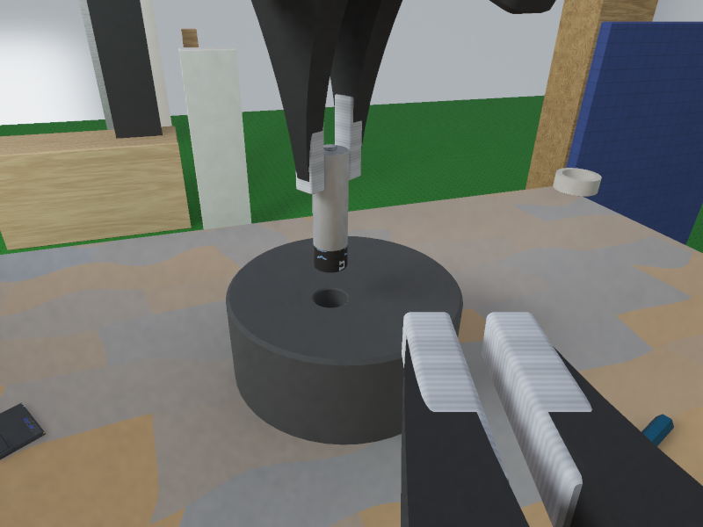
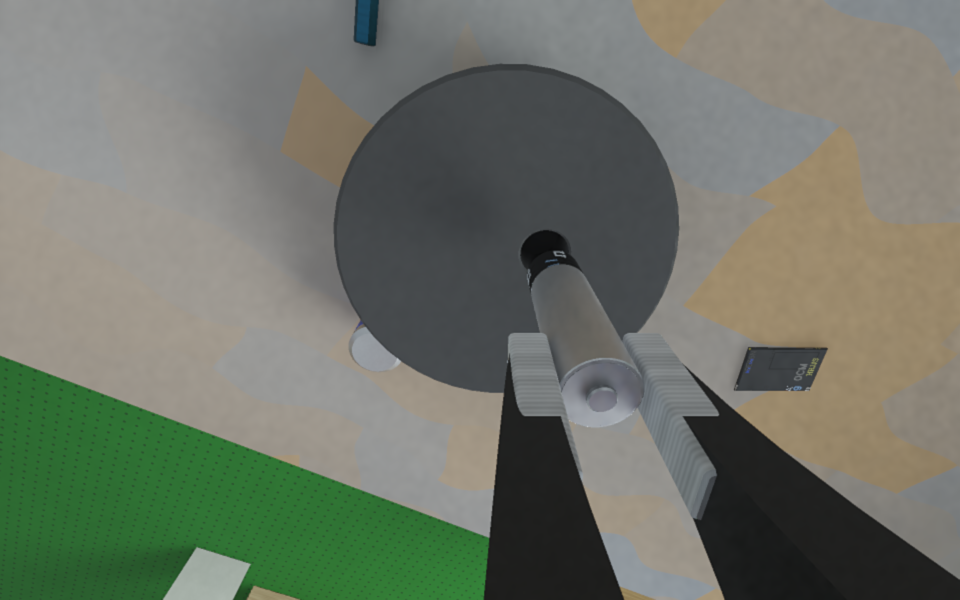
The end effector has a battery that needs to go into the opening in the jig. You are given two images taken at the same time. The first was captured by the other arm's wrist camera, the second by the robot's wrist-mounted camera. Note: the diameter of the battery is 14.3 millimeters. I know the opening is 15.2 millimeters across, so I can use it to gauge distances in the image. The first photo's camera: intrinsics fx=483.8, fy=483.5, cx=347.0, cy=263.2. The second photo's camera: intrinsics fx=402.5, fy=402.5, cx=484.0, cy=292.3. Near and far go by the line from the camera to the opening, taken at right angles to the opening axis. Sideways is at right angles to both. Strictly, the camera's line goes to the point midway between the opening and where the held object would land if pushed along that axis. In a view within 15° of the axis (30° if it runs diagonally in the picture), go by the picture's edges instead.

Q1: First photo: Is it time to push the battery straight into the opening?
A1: Yes. It's lined up and straight, so guide it straight in.
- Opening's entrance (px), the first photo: [330, 297]
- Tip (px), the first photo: [330, 265]
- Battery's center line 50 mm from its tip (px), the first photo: [330, 149]
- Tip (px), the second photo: [553, 274]
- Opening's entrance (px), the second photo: [544, 254]
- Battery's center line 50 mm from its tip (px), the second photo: [600, 395]
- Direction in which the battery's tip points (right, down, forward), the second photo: [0.00, -0.43, 0.90]
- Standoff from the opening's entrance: 16.6 mm
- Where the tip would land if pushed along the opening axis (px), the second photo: [545, 253]
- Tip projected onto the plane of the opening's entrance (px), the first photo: [330, 297]
